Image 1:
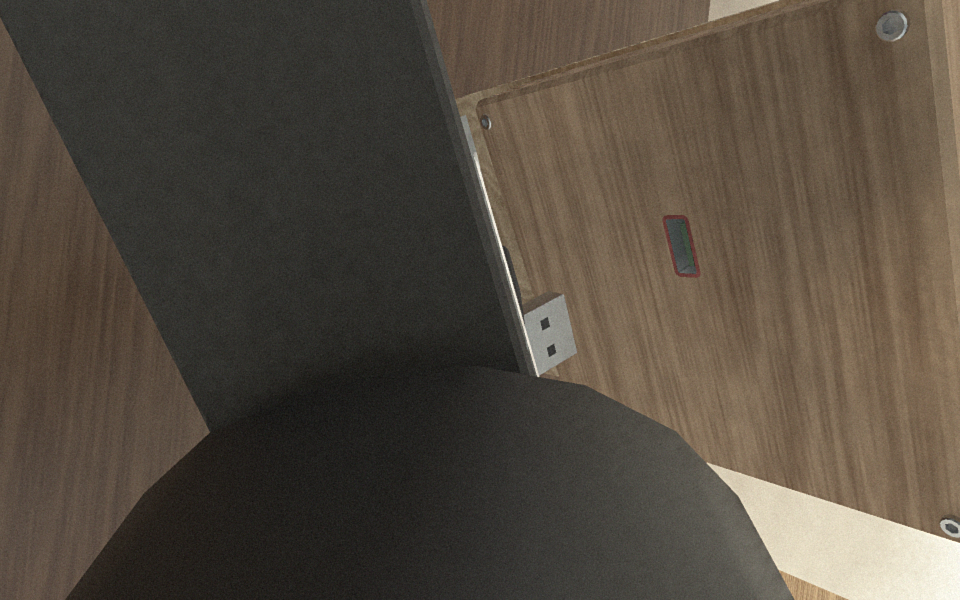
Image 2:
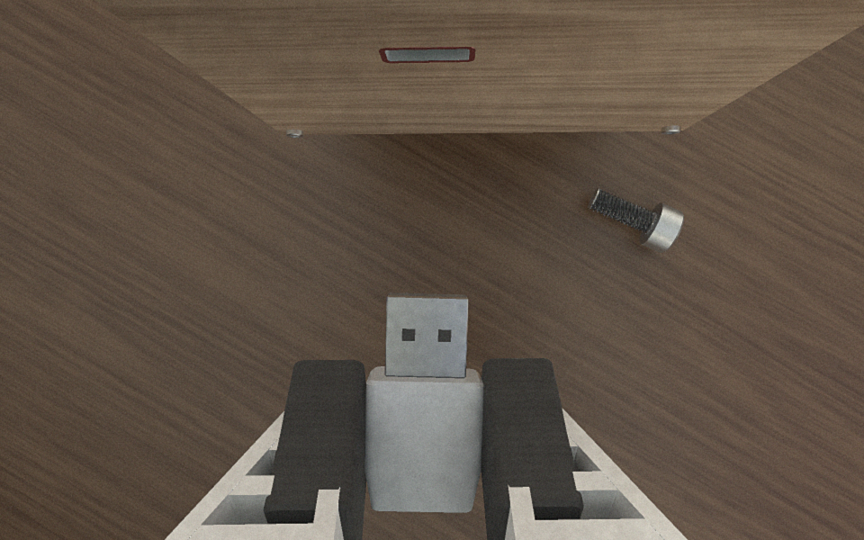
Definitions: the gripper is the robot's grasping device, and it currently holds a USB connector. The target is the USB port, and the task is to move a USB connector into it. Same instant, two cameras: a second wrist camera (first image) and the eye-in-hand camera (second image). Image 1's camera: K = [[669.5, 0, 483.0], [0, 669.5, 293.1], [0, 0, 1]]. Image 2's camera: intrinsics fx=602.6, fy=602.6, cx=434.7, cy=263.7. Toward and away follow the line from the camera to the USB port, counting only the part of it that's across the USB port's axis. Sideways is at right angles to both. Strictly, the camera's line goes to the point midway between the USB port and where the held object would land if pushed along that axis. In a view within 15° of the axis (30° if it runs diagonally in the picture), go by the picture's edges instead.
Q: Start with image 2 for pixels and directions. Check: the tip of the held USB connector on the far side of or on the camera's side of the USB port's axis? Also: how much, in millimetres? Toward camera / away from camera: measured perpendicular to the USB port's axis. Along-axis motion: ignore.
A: 0 mm
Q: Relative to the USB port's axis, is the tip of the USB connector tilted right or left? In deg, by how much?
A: right, 1.7 degrees
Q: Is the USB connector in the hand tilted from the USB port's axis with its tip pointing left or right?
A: right
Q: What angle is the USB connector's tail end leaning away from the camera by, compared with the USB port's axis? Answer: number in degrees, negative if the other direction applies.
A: 2.6
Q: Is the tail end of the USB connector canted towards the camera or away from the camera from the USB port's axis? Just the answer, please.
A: away
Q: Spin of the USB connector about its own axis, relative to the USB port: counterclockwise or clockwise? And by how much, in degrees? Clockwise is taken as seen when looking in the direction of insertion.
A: clockwise, 3.6 degrees
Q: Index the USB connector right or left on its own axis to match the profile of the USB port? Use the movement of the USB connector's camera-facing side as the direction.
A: left
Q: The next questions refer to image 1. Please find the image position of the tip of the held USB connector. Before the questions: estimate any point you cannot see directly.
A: [563, 321]
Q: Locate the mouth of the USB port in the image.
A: [681, 246]
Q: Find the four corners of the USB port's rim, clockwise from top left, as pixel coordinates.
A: [665, 219], [684, 218], [697, 273], [678, 272]
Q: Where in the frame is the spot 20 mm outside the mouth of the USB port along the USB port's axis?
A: [619, 286]
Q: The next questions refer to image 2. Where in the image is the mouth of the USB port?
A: [427, 55]
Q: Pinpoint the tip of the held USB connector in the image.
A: [427, 295]
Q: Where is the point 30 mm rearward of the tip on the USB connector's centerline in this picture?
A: [422, 491]
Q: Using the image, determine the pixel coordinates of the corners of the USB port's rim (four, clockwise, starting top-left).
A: [384, 50], [469, 48], [468, 59], [388, 61]
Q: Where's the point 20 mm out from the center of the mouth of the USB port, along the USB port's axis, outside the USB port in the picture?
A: [427, 189]
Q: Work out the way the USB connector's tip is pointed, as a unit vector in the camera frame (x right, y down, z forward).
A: [0.03, -1.00, -0.05]
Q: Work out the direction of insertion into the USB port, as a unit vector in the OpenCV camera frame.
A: [0.00, -1.00, 0.00]
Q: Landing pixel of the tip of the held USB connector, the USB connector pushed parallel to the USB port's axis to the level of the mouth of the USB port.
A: [427, 55]
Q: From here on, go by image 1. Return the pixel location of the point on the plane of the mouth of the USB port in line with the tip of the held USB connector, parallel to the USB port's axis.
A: [680, 246]
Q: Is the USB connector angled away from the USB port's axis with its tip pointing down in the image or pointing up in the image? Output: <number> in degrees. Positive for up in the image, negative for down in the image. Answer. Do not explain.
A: -2.7
